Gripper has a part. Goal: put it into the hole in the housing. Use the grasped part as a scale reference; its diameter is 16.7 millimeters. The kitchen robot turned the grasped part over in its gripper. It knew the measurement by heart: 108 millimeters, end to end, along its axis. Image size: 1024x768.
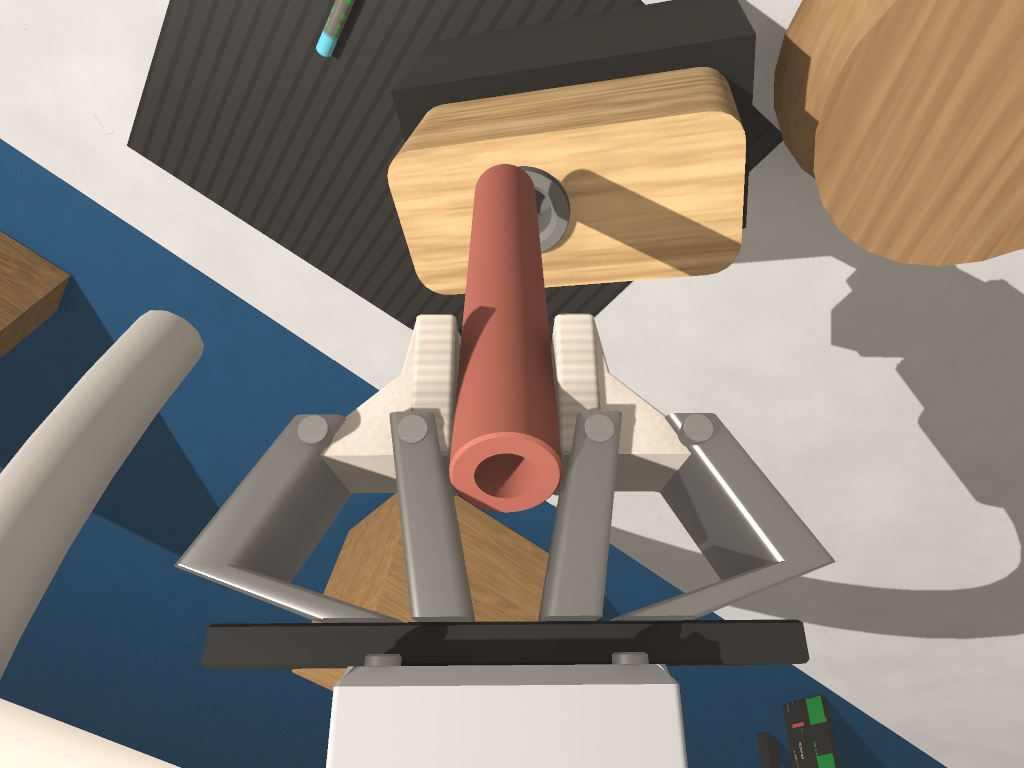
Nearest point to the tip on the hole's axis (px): (513, 252)
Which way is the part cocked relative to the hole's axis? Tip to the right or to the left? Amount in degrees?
8° left
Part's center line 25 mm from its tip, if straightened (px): (489, 237)
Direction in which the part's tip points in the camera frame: [-0.01, -0.62, 0.79]
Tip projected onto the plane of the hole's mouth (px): (517, 159)
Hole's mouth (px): (523, 215)
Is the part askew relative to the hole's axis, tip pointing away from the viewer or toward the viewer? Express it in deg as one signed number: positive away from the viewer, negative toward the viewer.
+5
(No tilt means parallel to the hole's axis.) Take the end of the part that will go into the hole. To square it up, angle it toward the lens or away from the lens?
Toward the lens
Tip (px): (505, 194)
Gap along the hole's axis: 24.2 mm
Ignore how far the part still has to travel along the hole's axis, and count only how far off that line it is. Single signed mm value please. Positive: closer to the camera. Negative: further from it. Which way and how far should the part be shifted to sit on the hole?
-16.7
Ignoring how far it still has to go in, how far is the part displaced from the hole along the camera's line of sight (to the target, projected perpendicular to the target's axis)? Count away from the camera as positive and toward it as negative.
-16.7 mm
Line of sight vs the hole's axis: 27°
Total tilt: 9°
